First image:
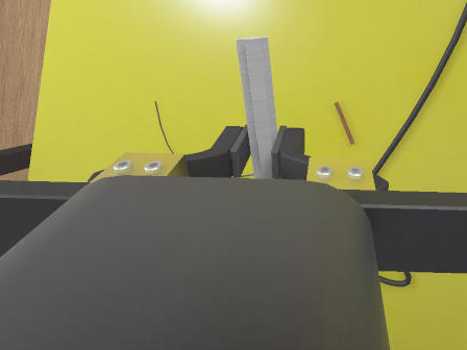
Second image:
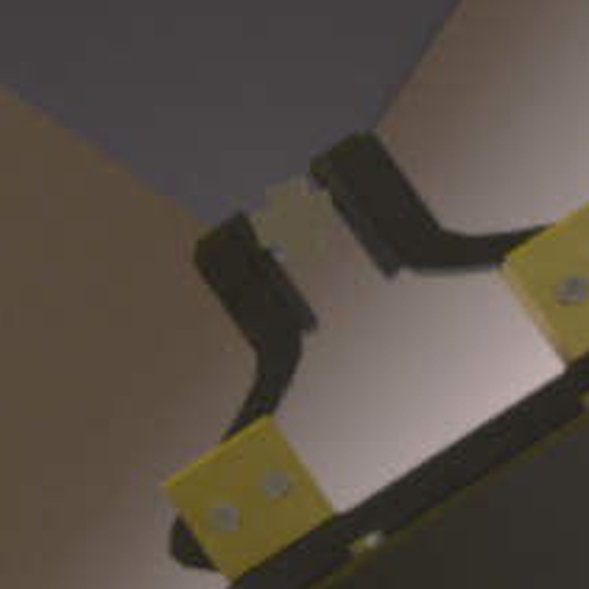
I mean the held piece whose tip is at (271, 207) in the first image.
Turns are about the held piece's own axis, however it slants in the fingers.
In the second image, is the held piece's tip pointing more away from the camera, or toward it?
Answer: toward
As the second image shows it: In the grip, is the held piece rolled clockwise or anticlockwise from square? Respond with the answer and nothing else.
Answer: clockwise
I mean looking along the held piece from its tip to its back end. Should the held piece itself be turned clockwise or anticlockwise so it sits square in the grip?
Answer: anticlockwise
